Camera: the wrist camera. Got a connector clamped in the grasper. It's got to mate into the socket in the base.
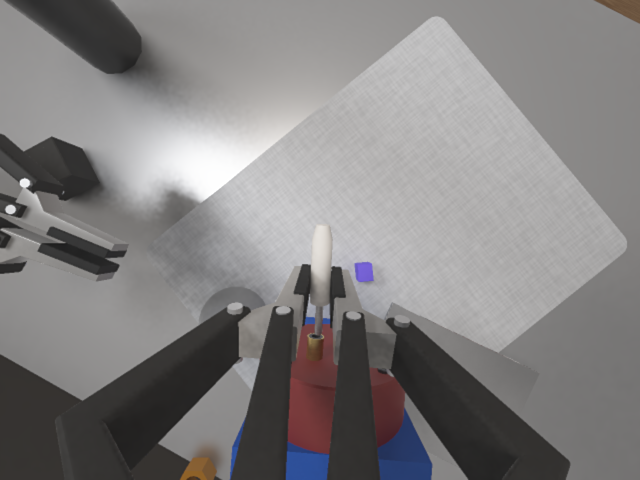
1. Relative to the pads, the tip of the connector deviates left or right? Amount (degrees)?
right, 2°
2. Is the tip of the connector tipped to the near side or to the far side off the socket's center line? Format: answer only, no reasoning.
far side
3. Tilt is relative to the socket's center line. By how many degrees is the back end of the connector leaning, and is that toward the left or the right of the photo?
2°, toward the left.
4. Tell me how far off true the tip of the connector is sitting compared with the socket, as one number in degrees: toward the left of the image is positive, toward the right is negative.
-2°
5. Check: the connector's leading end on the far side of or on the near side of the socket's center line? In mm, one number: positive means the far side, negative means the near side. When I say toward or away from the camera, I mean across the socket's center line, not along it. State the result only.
-0.7
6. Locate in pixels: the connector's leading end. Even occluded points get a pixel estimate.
(318, 334)
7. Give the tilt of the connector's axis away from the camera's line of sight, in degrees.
58°
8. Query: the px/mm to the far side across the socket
0.7
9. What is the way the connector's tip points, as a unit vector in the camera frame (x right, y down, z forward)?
[-0.04, 0.98, 0.20]
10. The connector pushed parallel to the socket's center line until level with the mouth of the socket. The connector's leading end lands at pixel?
(318, 336)
